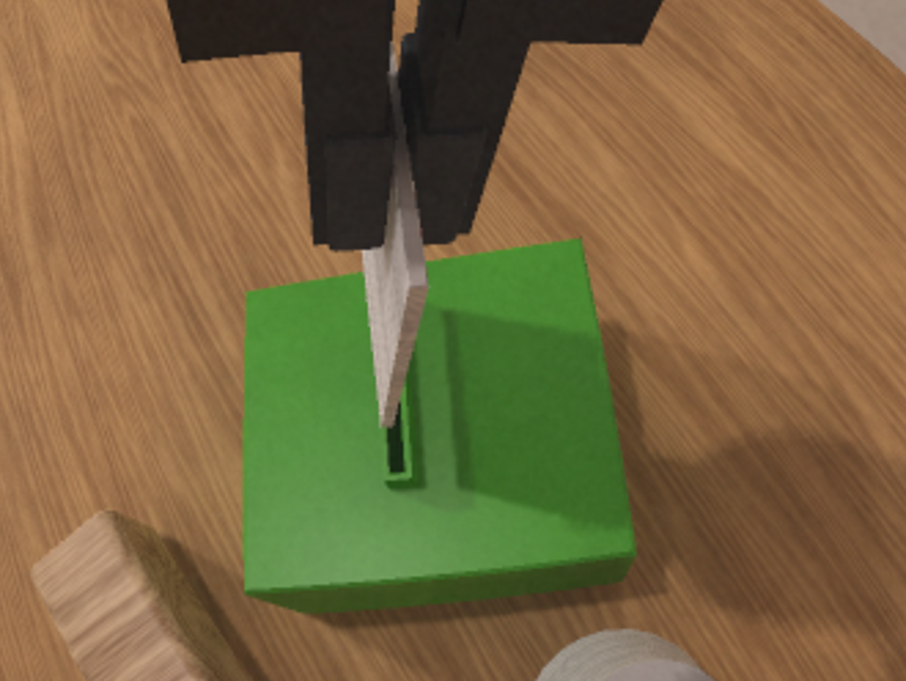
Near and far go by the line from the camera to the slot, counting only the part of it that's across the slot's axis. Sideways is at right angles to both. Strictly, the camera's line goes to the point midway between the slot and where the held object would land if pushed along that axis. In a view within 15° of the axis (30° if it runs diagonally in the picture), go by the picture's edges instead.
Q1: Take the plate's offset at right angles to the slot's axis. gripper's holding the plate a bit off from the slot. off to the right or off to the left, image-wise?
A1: to the right
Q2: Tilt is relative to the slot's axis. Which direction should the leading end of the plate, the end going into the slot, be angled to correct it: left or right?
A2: right
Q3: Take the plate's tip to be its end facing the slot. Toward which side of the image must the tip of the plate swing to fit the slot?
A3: Right
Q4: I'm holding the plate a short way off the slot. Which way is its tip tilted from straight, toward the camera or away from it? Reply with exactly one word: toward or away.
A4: away
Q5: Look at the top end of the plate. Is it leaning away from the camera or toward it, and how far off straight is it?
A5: Toward the camera, 12 degrees
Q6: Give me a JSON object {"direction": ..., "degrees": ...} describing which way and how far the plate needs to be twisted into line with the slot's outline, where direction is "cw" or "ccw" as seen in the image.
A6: {"direction": "cw", "degrees": 2}
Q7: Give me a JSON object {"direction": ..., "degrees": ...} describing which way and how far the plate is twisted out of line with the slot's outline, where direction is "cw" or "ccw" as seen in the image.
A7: {"direction": "ccw", "degrees": 2}
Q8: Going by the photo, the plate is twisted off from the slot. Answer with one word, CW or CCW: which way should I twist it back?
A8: CW
